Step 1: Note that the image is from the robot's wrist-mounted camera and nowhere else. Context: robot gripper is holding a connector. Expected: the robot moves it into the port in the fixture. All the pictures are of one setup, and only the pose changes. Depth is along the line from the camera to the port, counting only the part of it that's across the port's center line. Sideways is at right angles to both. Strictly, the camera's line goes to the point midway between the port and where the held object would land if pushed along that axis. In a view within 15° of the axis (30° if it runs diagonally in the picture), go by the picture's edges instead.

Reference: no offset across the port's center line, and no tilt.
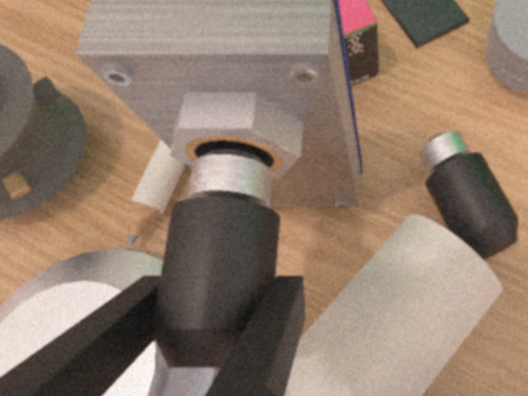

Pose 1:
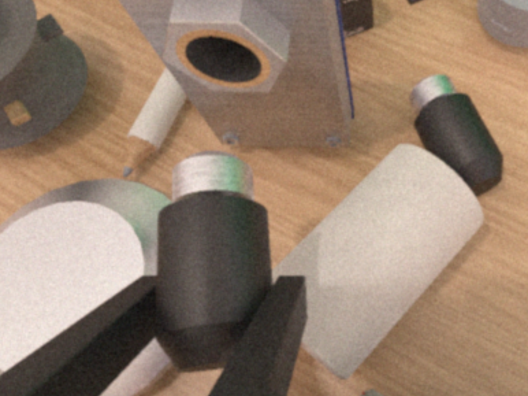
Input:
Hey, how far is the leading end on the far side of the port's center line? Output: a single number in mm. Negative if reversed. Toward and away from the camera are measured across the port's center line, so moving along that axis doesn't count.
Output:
5.0

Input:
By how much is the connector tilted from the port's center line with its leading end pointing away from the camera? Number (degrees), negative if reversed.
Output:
4
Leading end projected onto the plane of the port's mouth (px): (229, 73)

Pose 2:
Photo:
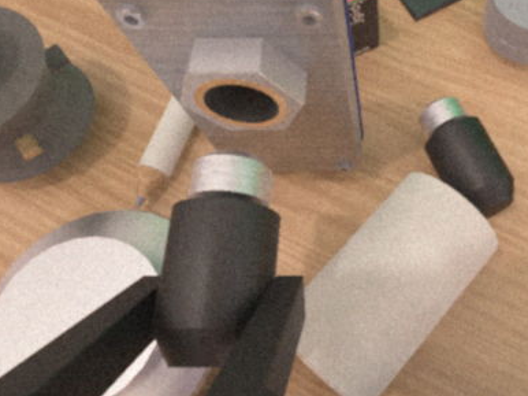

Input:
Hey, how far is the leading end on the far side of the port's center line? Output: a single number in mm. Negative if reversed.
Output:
-0.2

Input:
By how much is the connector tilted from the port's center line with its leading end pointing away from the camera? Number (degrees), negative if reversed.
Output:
0
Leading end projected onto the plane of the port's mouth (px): (242, 104)

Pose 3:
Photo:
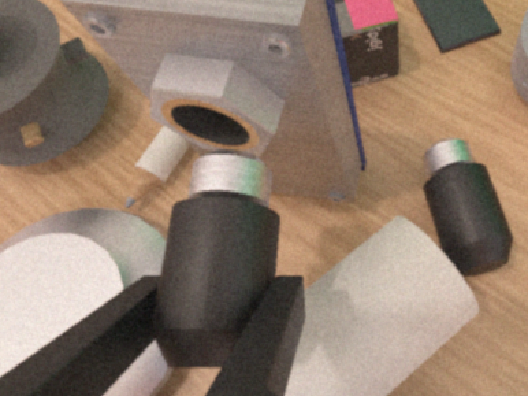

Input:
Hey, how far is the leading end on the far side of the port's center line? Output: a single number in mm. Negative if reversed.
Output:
0.5
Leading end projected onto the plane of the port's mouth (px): (242, 138)

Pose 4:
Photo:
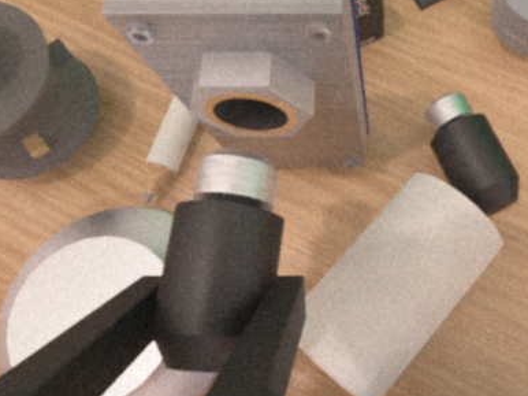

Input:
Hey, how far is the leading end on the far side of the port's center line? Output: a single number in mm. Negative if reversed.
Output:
-4.4
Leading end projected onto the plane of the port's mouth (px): (246, 107)

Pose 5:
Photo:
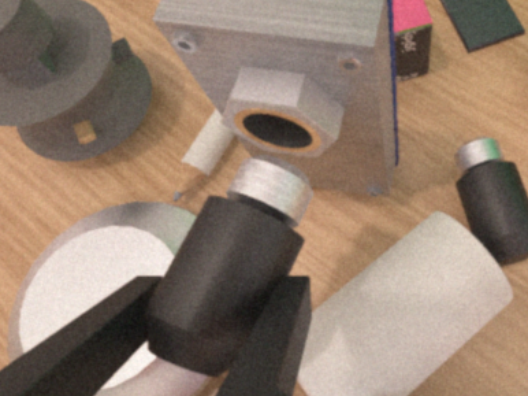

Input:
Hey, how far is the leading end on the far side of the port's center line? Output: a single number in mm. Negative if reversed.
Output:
-7.9

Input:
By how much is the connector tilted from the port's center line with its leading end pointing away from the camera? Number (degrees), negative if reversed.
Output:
-4
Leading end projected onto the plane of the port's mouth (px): (295, 123)

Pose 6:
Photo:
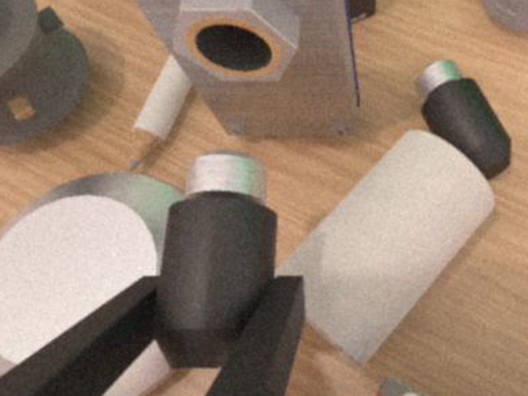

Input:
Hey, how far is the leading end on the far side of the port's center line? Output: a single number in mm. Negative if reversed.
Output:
5.3
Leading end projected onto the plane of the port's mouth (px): (242, 63)

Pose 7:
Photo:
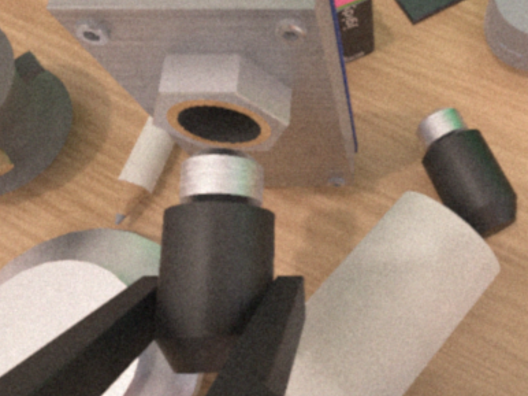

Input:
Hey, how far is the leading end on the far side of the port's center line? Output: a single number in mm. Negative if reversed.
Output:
3.8

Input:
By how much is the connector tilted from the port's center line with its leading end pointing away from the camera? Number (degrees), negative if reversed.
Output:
-4
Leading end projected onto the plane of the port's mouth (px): (227, 134)
